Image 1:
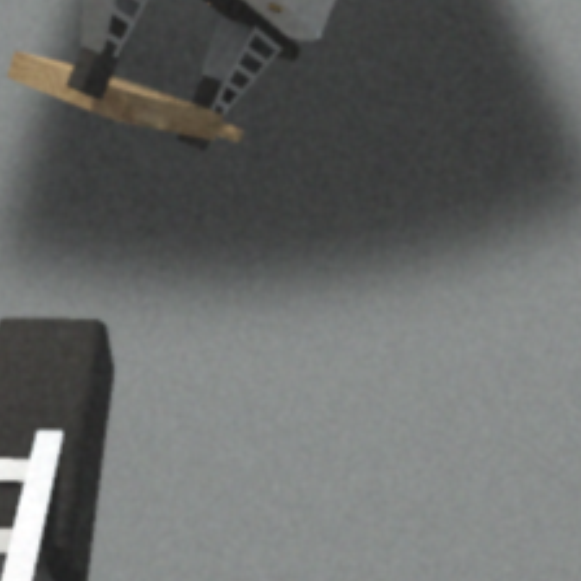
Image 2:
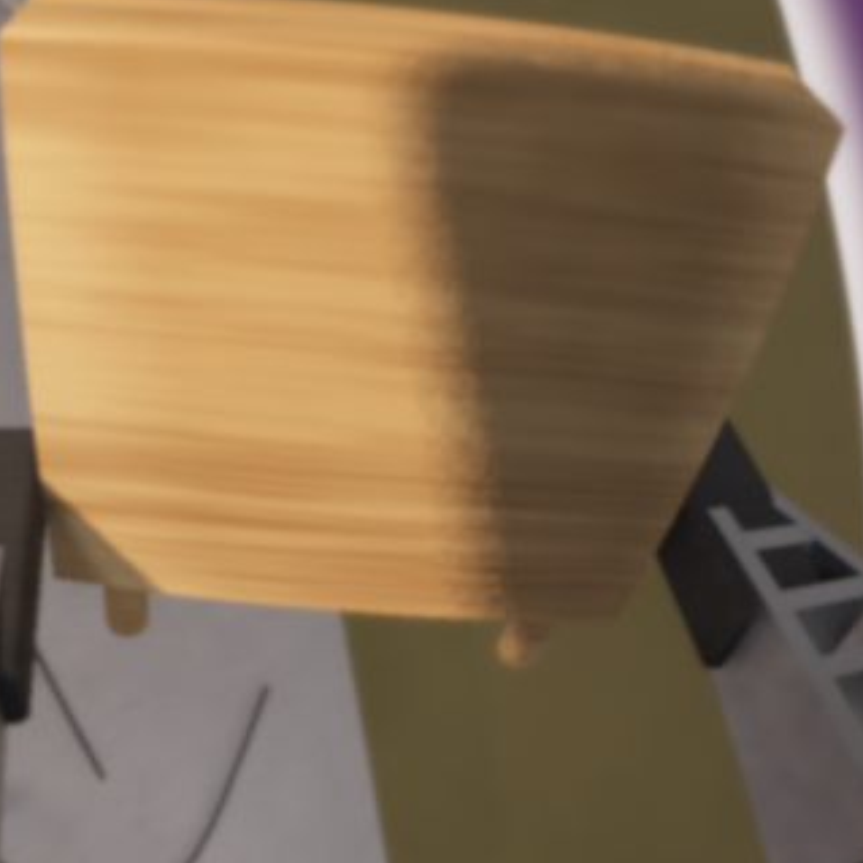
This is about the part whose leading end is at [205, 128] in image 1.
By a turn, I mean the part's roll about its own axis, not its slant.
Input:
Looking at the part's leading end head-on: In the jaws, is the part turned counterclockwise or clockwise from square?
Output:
counterclockwise
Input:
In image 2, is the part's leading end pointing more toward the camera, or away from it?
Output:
away
